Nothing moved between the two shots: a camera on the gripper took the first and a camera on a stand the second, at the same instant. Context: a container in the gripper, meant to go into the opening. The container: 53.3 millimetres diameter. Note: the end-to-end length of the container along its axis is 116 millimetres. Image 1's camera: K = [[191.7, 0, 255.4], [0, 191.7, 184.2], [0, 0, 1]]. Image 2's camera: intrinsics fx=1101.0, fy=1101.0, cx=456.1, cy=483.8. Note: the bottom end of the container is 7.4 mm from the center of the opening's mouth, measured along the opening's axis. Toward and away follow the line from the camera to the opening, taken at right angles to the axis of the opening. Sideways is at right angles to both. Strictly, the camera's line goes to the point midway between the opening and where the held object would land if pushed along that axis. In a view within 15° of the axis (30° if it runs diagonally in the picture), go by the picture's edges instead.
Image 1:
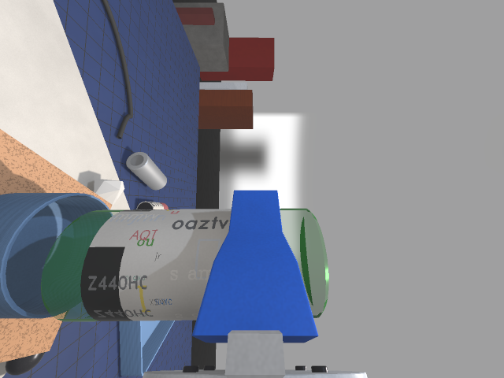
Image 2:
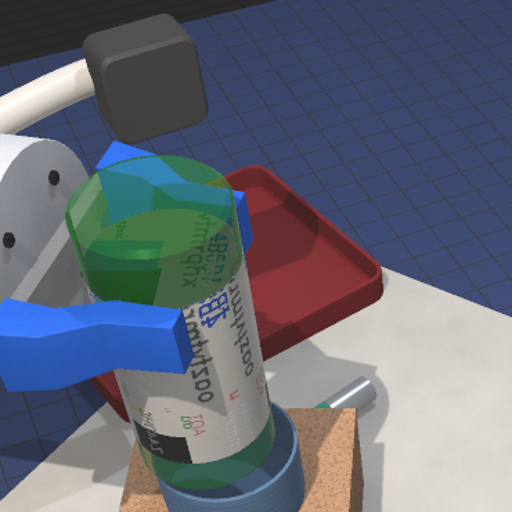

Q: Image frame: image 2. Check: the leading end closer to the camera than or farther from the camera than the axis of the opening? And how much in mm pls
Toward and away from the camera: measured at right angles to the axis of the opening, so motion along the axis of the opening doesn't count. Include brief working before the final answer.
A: Image 2: leading end at (208, 440), opening at (224, 444)
Image 1: leading end at (92, 260), opening at (76, 249)
Let g be the gap along the axis, d the offset away from image 2's camera, and s the offset to the right in image 2
s ≈ -5.7 mm
In image 2 it looks 2.9 mm out along the axis: 0.68 g + 0.74 d + 0.01 s = 2.9
In image 1 it looks 7.7 mm out along the axis: 0.75 g - 0.66 d - 0.06 s = 7.7
Solving: g = 7.4 mm, d = -2.8 mm
=> closer, 2.8 mm

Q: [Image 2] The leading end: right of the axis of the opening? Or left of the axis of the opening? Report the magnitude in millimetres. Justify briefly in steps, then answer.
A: Leading end at (208, 440), opening at (224, 444)
Gap along the axis ≈ 7.4 mm
Pushed straight in, it lands at (211, 452)
Its miss has a component of 14.4 px left
Scale that way ≈ 2.5 px/mm
Offset = 14.4 / 2.5 = 5.8 mm
=> left, 5.8 mm

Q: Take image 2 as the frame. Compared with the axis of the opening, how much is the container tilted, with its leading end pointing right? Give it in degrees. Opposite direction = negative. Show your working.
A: Leading end at (208, 440)
50 mm back along its center line: (186, 350)
If it were straight, that would be at (184, 350)
The difference has a component of 1.7 px right
At about 2.79 px/mm, that's 1.7 / 2.79 = 0.6 mm
Its back end leans asin(0.6 / 50) = 1° that way, so its leading end points left
=> -1

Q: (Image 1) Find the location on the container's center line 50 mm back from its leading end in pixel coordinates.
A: (187, 259)

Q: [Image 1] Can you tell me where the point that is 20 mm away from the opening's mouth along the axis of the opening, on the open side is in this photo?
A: (114, 249)

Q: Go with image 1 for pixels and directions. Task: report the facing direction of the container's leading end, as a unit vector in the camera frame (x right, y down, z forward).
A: [-1.00, 0.01, -0.01]

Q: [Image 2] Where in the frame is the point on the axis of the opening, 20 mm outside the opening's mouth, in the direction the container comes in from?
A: (216, 411)

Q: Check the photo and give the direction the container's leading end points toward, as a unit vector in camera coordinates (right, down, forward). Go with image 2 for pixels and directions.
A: [-0.01, 0.63, 0.78]

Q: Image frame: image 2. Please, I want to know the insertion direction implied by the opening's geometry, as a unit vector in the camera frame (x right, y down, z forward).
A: [0.00, 0.63, 0.78]

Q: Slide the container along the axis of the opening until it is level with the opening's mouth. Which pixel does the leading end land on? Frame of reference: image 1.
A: (78, 260)
